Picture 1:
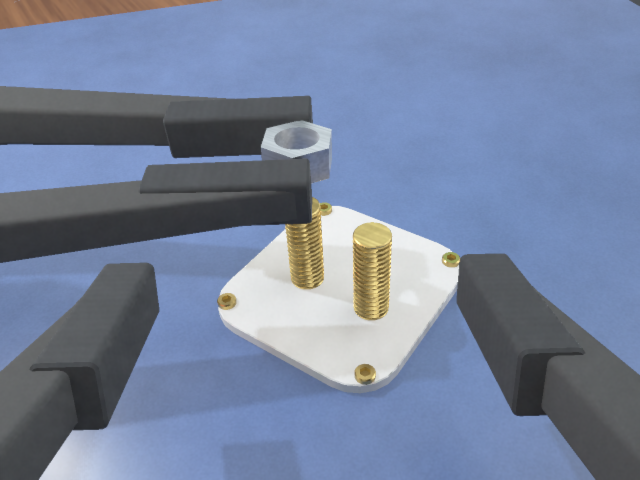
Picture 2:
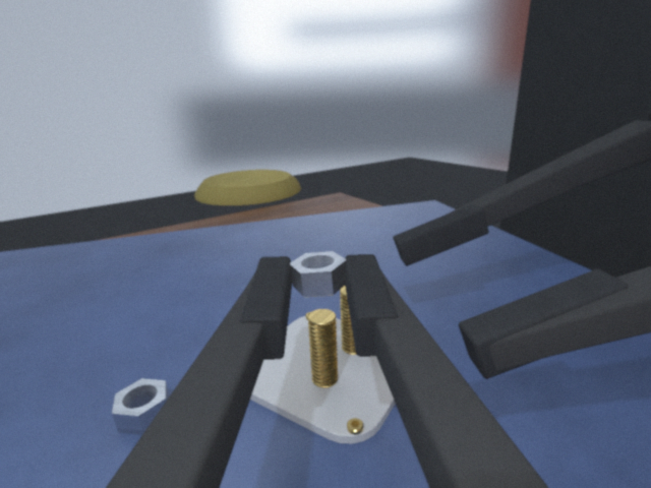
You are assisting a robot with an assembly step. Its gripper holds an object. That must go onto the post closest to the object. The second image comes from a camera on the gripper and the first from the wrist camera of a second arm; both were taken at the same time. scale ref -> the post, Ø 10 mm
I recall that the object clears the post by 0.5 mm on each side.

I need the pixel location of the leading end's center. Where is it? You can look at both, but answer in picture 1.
[298, 168]
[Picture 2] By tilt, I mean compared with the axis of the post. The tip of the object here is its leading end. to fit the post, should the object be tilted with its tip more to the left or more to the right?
left
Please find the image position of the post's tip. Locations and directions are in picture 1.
[301, 205]
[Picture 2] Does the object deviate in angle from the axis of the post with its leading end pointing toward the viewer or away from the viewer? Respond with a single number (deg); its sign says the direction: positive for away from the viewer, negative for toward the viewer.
-1
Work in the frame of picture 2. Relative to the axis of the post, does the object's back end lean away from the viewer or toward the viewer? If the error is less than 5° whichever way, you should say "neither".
neither
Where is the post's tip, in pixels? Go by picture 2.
[321, 315]
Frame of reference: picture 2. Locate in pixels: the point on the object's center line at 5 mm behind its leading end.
[318, 271]
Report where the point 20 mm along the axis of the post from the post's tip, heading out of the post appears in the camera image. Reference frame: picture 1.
[296, 140]
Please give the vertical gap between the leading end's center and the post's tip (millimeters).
12
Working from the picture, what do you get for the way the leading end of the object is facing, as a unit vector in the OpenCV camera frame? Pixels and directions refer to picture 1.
[0.03, 0.78, 0.62]
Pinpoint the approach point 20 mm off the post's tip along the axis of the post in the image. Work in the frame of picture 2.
[319, 262]
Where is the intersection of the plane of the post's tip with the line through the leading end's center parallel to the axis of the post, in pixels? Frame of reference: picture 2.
[321, 316]
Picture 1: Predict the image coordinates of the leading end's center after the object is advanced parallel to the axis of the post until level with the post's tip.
[301, 205]
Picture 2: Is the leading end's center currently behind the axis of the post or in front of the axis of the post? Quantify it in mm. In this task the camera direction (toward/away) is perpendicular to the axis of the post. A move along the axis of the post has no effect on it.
0 mm
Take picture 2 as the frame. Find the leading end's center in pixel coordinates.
[320, 285]
